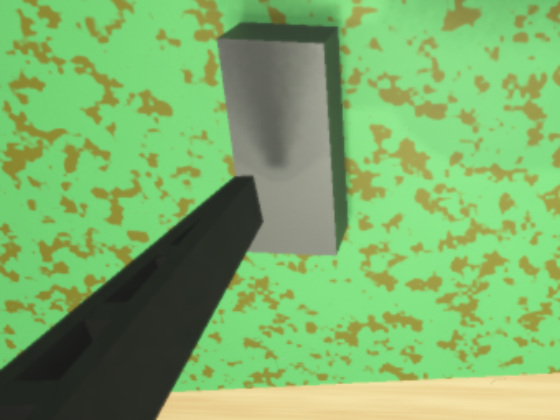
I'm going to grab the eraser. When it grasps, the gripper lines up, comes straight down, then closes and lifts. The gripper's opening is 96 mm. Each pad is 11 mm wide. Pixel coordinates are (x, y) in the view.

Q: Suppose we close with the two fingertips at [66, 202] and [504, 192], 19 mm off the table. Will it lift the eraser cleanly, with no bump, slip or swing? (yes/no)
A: no
